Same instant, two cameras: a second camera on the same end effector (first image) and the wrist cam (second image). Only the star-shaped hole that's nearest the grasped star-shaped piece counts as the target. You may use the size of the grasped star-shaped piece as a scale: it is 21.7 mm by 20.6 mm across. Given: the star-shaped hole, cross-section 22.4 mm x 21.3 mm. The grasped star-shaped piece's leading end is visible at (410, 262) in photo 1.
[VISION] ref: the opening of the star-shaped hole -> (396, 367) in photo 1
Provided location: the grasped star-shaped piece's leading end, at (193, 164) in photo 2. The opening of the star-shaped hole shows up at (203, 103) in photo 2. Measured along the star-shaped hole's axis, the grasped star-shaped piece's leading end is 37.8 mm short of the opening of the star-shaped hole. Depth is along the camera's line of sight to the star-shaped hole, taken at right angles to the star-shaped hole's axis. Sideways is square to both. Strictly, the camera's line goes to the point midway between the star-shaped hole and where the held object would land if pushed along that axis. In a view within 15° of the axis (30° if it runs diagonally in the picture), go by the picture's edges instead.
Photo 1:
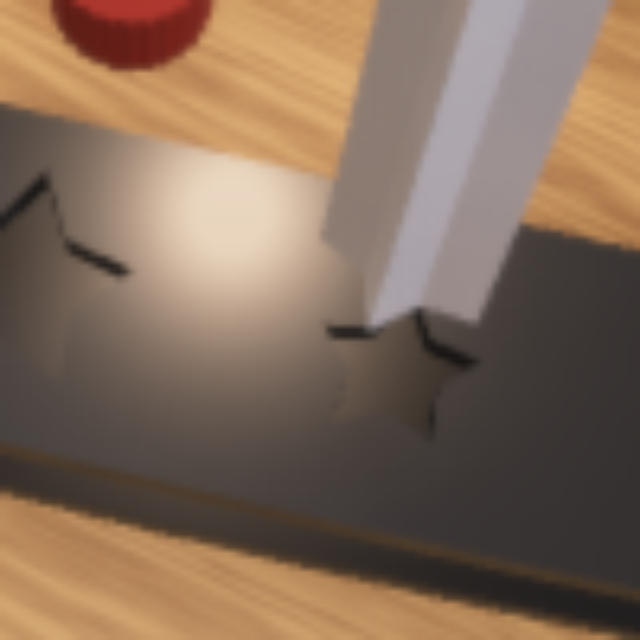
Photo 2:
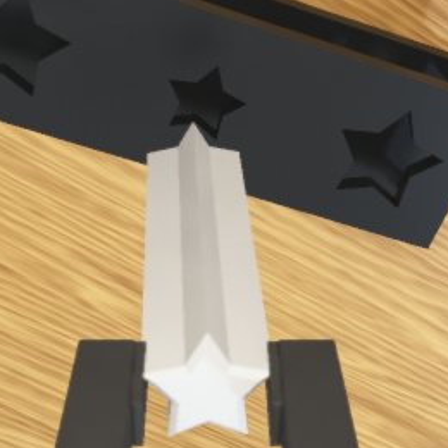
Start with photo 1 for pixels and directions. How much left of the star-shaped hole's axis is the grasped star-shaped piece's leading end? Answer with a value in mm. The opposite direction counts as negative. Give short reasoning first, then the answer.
Tip at (410, 262), star-shaped hole at (396, 367)
Gap along the axis ≈ 37.8 mm
Pushed straight in, it lands at (377, 355)
Its miss has a component of 21.9 px left
Scale that way ≈ 7.27 px/mm
Offset = 21.9 / 7.27 = 3.0 mm
So: 3.0
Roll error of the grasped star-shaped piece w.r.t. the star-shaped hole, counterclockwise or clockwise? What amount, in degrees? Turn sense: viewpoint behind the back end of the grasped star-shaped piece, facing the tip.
counterclockwise, 19°
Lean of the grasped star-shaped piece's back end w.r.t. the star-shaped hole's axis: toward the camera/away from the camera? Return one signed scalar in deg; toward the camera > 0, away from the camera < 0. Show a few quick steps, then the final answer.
If it were straight, the grasped star-shaped piece would be seen about 21° from end-on
It's seen about 26° from end-on
Its back end leans 26 - 21 = 5° away from the camera, so its tip points toward the camera
So: -5
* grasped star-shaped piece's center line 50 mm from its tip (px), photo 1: (478, 57)
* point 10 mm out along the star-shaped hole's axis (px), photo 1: (405, 345)
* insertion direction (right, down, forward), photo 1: [0.00, 0.42, 0.91]
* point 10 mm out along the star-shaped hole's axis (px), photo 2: (203, 119)
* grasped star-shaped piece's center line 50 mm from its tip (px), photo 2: (199, 266)
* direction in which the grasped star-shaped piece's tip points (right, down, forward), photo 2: [-0.04, -0.47, 0.88]
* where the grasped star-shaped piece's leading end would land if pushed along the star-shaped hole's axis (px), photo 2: (194, 96)
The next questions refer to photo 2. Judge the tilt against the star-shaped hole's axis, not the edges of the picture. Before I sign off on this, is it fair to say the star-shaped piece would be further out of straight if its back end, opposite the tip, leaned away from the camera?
No
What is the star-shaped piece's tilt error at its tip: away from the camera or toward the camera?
The tip is off by 5° away from the camera.
